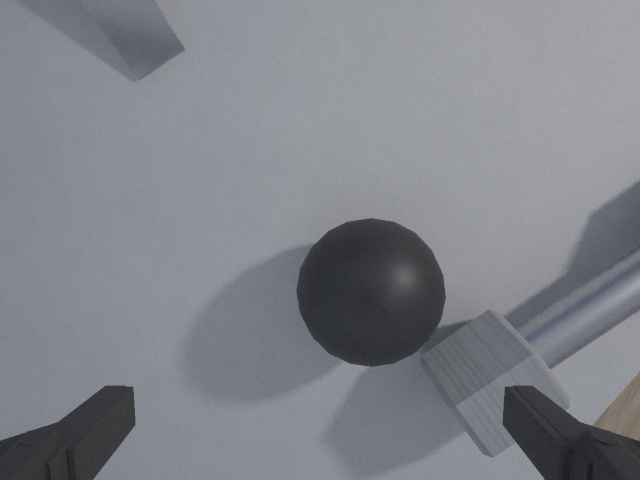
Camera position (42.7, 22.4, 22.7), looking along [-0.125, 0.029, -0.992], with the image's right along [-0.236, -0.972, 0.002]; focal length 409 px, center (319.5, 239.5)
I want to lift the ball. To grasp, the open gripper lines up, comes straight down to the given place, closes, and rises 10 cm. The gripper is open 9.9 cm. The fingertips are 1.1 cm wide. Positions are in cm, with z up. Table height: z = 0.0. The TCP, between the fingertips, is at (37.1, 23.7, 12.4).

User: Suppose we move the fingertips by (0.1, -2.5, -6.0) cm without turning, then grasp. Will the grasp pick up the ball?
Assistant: No.

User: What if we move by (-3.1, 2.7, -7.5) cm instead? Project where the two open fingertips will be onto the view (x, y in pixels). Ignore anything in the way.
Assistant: (171, 392) and (386, 392)

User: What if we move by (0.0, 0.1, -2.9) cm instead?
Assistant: (170, 360) and (462, 361)
